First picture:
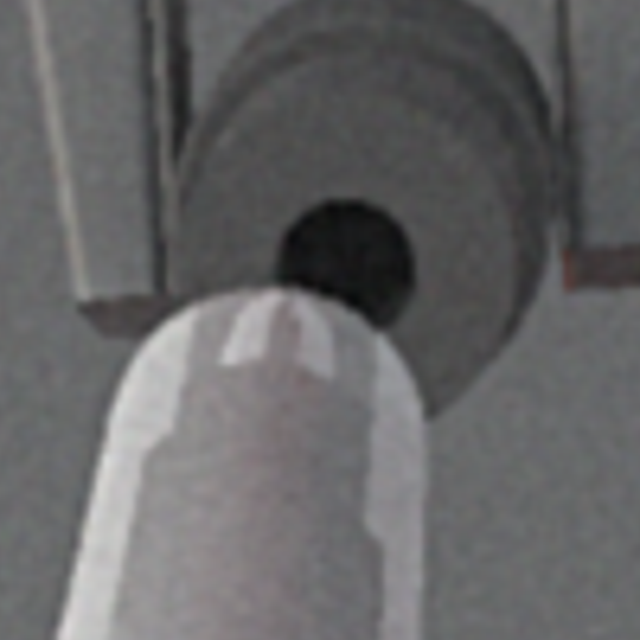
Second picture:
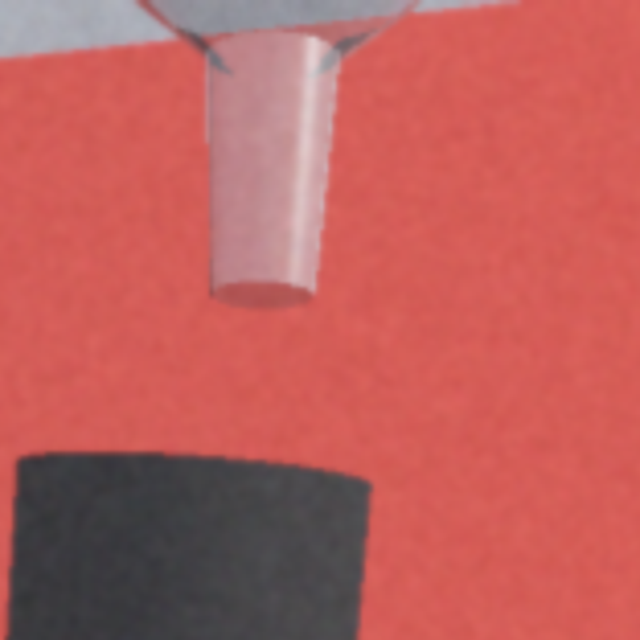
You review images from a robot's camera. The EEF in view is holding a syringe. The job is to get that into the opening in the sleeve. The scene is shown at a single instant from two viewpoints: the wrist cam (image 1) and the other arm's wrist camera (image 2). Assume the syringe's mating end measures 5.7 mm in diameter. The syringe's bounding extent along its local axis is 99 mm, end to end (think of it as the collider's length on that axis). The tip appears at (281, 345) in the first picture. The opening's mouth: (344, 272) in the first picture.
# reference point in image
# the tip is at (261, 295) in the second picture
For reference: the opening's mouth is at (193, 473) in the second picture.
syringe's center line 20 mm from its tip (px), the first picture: (259, 509)
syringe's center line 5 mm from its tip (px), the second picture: (267, 177)
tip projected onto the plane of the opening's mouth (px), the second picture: (247, 480)
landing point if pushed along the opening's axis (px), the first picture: (295, 305)
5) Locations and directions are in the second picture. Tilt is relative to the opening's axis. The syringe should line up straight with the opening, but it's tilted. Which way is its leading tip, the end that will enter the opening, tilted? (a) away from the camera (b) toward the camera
b
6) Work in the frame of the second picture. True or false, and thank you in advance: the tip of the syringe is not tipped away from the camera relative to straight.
True
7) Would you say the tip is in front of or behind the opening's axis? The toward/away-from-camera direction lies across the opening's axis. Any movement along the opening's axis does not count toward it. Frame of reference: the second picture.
behind
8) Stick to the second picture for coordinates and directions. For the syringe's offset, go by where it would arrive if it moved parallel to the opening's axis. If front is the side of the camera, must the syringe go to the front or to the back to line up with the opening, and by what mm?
To the front, 1.3 mm.
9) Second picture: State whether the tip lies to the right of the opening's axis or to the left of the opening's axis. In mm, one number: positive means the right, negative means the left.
2.4
